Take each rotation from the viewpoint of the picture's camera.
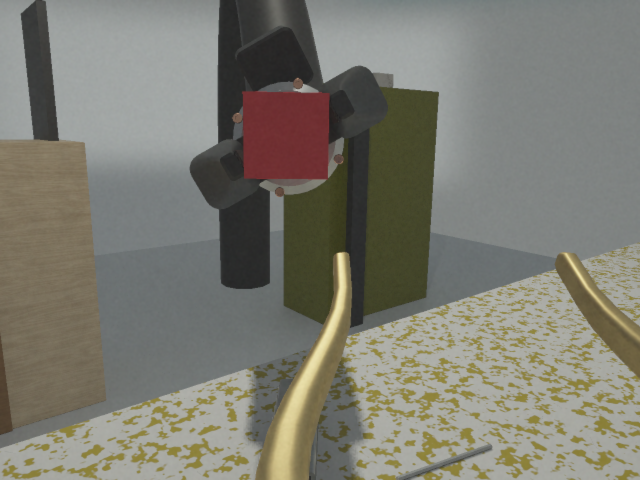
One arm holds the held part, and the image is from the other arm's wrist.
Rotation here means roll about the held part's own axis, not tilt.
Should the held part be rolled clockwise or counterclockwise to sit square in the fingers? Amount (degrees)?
Counterclockwise, 30°
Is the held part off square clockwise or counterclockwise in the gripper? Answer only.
Clockwise
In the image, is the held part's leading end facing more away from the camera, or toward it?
Toward
